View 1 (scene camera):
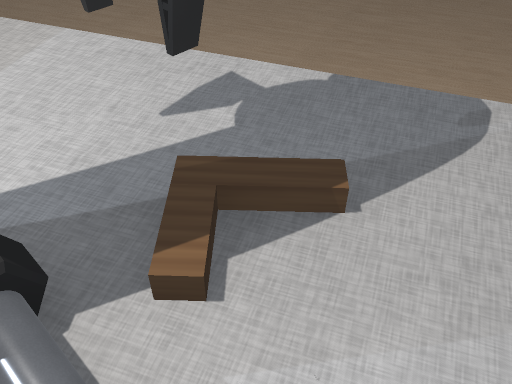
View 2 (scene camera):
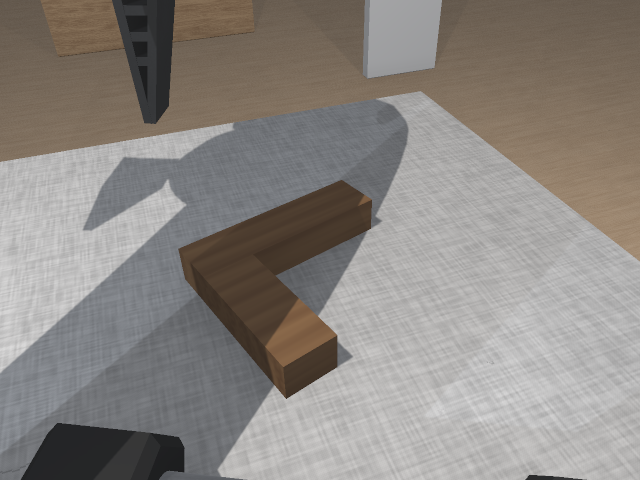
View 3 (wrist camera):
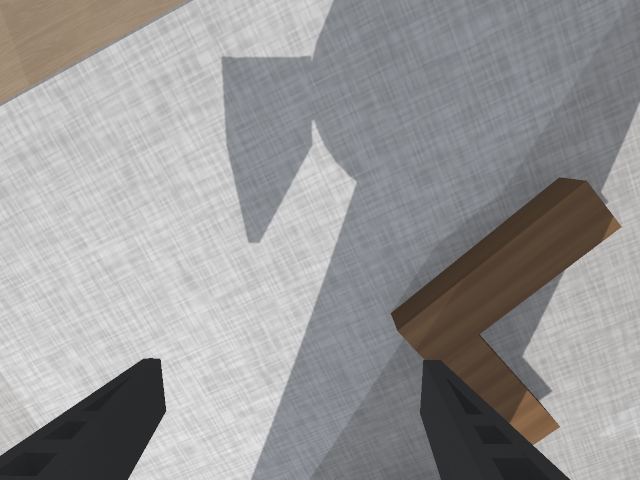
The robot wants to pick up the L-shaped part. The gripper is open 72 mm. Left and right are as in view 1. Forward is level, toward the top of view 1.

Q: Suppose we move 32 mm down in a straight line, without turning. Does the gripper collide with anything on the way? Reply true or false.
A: false
